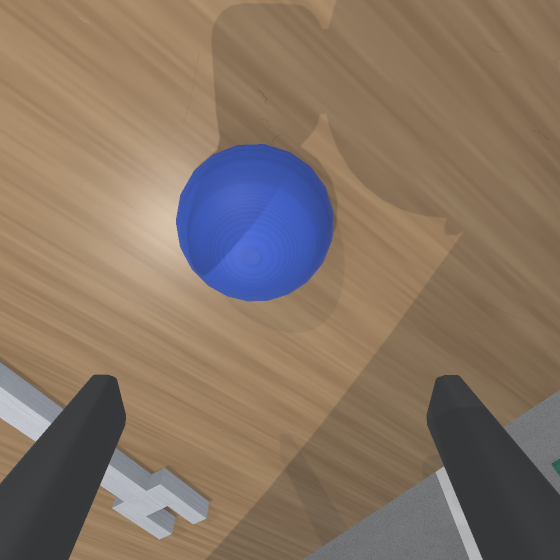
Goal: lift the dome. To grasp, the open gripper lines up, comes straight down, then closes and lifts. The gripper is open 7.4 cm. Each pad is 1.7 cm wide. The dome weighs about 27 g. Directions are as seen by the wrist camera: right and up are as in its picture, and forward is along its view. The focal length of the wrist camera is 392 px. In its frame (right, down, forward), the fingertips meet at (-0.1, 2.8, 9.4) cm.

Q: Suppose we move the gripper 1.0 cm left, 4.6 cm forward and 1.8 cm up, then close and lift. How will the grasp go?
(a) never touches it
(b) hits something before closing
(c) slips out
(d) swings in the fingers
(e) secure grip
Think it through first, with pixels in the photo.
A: Open fingertips: (145, 307) and (353, 308)
Their height above the table: 1.7 cm
Way in: clear.
The fingers overlap it by 0.6 cm from their tips.
They meet a corner or a slope.
That's too steep for friction to hold.
Answer: c

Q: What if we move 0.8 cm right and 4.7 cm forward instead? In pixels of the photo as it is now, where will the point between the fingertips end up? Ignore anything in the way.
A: (299, 358)

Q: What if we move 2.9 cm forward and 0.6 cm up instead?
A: (277, 351)

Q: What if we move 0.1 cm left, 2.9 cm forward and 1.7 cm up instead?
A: (273, 316)

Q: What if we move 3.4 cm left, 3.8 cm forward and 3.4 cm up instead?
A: (175, 263)

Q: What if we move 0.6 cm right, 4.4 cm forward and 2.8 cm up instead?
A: (294, 279)

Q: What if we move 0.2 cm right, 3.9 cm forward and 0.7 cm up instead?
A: (284, 342)

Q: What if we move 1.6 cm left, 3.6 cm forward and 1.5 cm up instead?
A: (228, 319)
